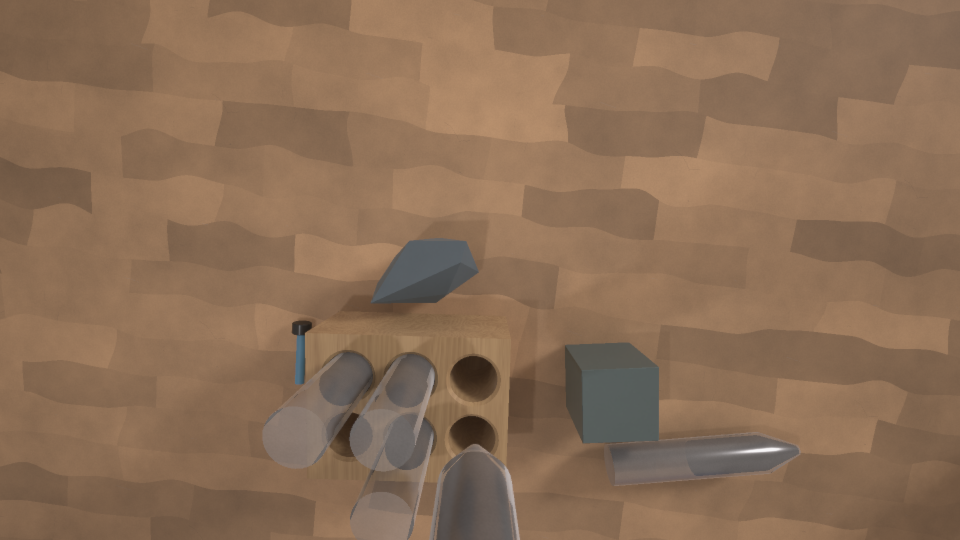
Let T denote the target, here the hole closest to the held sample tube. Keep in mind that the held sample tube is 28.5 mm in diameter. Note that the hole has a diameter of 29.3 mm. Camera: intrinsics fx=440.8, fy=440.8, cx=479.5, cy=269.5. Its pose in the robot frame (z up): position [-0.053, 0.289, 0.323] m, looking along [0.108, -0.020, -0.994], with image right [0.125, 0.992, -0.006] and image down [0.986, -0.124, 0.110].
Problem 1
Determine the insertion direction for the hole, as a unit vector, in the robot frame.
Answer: [0.00, 0.00, -1.00]
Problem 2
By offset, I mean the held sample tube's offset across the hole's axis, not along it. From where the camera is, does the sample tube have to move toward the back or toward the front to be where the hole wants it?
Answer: front
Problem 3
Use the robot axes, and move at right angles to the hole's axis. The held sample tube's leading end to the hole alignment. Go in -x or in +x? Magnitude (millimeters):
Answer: -x, 5 mm
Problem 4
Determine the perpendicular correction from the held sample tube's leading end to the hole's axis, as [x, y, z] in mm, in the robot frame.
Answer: [-4.8, -1.6, 0.0]
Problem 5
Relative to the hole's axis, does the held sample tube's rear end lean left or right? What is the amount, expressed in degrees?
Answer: Right, 1 degree
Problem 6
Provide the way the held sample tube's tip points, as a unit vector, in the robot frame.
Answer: [0.00, -0.02, -1.00]
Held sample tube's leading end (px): (474, 451)
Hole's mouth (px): (473, 380)
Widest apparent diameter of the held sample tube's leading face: 16 px
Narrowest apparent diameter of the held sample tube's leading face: 15 px
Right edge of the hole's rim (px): (497, 381)
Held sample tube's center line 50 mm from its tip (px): (474, 531)
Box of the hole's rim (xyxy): [449, 357, 497, 403]
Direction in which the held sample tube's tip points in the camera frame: [-0.01, -0.11, 0.99]
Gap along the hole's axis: 75 mm
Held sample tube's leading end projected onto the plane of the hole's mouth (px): (477, 387)
